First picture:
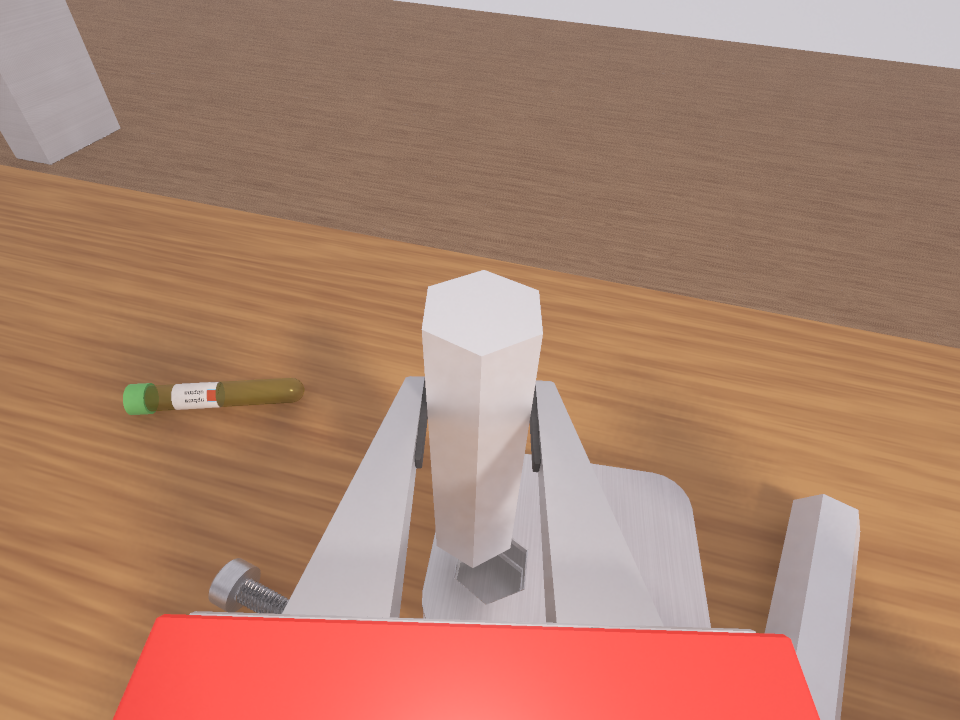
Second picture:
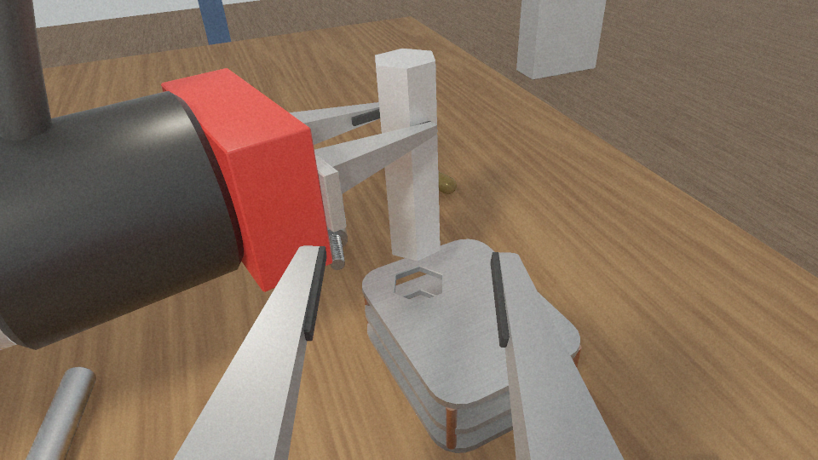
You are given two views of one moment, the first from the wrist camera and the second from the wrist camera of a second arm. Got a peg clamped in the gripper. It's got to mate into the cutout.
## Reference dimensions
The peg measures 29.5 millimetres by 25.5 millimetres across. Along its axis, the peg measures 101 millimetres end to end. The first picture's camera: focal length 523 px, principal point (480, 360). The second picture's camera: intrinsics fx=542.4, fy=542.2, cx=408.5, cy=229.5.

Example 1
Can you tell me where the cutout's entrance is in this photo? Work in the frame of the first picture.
(491, 563)
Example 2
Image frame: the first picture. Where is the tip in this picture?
(474, 527)
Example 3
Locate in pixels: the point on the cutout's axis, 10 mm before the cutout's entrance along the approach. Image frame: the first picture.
(493, 551)
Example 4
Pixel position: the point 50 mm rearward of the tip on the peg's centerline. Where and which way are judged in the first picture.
(477, 444)
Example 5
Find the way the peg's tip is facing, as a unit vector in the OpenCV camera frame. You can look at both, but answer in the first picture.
[-0.03, 0.70, 0.71]
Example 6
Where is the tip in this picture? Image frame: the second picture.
(415, 244)
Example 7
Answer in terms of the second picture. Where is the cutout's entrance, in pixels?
(418, 283)
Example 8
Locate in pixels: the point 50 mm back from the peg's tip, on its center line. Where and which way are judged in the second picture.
(410, 162)
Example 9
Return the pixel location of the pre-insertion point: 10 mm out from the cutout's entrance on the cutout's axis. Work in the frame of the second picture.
(418, 269)
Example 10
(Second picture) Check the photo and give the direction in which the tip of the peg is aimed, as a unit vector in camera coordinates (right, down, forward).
[0.05, 0.82, 0.57]
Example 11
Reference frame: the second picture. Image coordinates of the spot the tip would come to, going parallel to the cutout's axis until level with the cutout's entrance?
(416, 273)
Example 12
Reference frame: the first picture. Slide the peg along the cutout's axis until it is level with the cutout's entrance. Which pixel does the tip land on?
(471, 552)
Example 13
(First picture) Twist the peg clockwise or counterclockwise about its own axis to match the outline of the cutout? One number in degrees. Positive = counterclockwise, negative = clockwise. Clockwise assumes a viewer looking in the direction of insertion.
-7
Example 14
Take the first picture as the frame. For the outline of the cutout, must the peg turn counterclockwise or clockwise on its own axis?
clockwise
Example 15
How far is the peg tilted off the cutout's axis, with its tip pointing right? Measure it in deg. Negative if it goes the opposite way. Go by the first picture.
+1
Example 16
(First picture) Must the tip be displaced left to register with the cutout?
no
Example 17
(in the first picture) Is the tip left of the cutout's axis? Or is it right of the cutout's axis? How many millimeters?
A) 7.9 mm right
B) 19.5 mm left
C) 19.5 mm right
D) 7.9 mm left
D
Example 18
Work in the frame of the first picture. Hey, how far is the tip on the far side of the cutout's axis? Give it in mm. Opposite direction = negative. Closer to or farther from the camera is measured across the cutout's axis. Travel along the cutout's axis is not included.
+3.0
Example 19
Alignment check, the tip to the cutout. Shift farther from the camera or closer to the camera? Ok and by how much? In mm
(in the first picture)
closer, 3.0 mm
